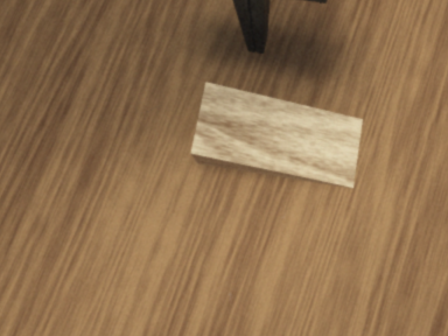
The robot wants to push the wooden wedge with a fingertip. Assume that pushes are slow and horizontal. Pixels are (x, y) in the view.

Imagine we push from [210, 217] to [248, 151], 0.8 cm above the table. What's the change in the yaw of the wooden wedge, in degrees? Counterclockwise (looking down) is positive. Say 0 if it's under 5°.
0
